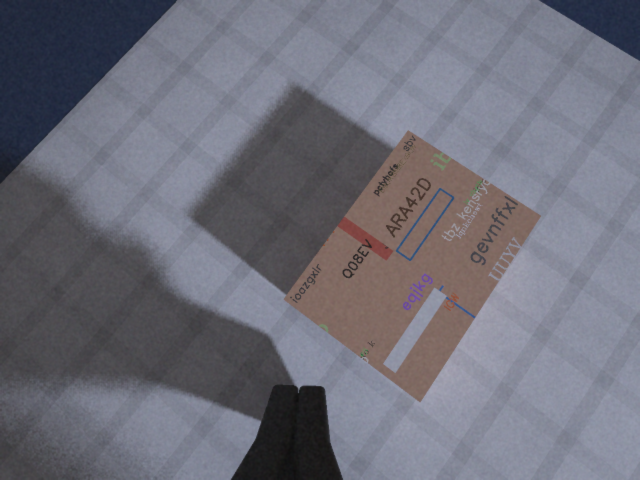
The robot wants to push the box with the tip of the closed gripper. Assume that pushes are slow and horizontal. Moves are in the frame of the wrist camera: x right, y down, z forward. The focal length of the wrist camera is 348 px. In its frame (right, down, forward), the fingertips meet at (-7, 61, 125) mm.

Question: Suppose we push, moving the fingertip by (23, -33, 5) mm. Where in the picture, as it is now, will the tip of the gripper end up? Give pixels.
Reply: (360, 314)

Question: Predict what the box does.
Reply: It slides along with almost no turn.
